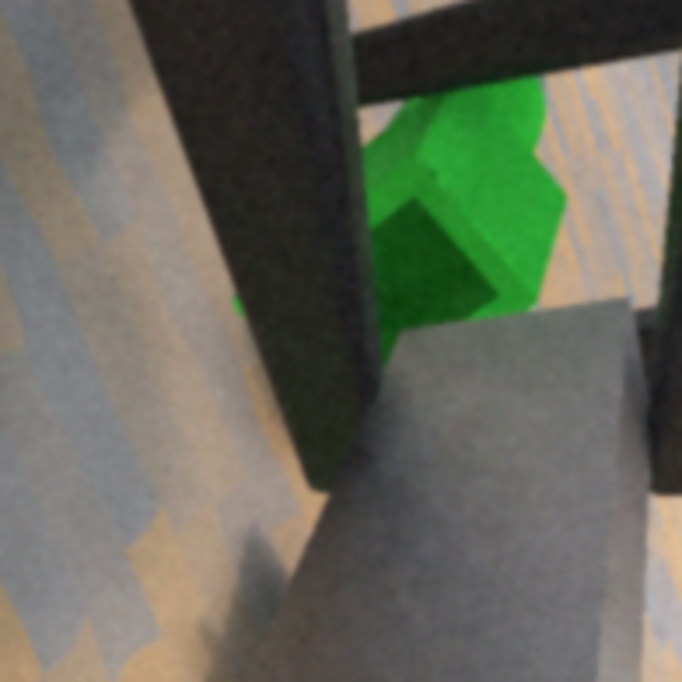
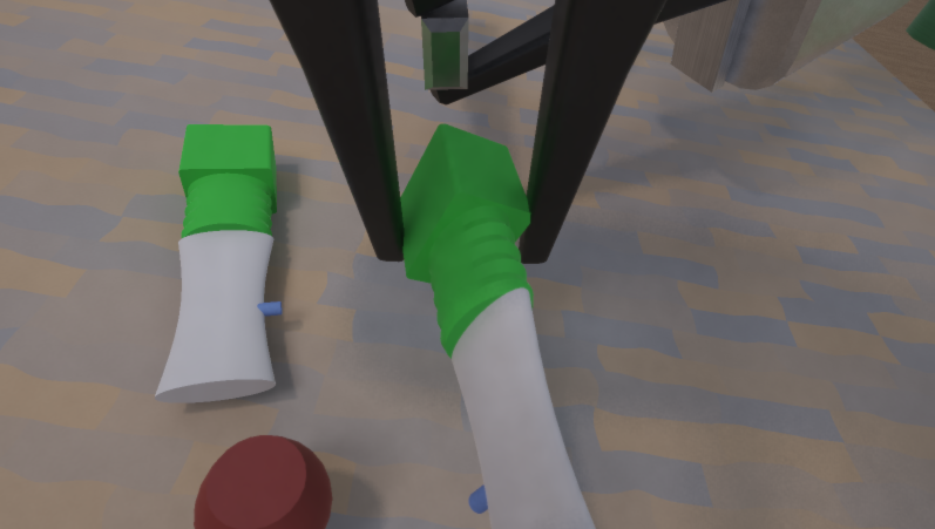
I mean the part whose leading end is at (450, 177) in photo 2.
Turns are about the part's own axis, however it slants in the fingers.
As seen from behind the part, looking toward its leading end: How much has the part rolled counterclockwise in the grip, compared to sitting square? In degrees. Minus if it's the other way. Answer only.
-27
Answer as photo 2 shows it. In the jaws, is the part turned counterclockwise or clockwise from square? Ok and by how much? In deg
Clockwise, 27°
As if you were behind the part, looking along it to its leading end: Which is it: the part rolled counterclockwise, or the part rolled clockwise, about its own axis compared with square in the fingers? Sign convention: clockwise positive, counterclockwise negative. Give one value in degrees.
27
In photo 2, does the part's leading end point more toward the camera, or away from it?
Away
